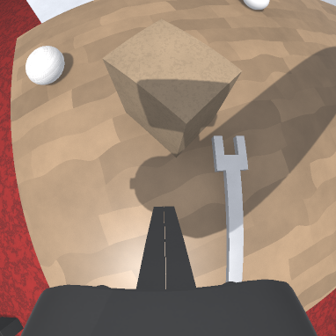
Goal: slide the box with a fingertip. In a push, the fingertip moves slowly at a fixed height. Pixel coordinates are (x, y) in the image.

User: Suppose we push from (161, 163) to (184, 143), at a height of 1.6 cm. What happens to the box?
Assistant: It slides, and turns counterclockwise by about 15° (seen from above).
